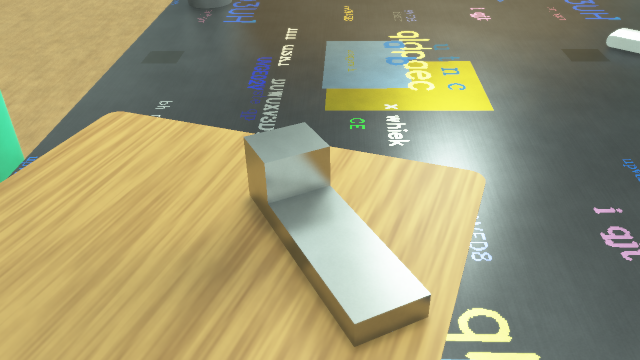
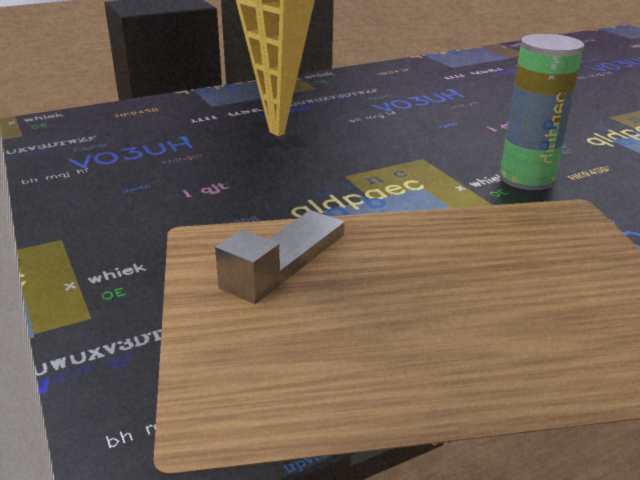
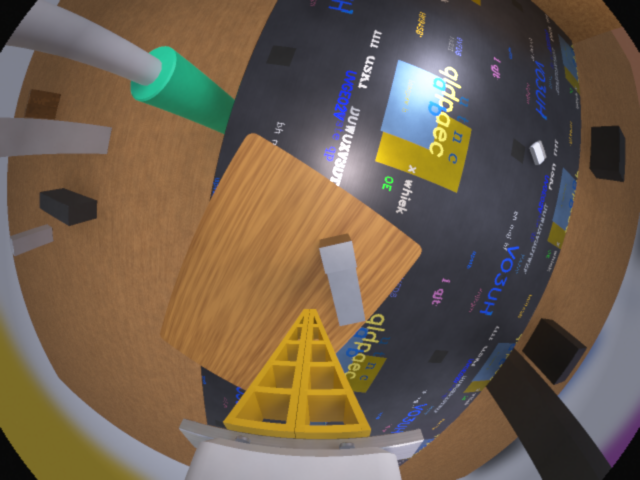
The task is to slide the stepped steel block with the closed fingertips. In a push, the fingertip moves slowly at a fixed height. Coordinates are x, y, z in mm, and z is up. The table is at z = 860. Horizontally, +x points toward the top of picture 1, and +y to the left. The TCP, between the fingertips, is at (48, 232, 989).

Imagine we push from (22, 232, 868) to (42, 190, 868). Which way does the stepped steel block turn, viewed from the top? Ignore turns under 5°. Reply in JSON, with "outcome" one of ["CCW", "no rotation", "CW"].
{"outcome": "CW"}
